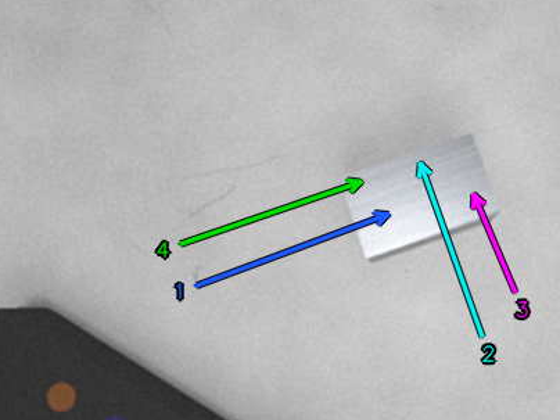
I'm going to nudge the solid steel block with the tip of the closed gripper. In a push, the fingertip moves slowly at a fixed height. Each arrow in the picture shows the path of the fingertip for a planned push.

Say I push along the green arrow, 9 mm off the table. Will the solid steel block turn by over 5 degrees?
Yes.

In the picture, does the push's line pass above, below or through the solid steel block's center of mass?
Above it

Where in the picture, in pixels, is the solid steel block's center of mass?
(419, 201)

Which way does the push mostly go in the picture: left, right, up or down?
right
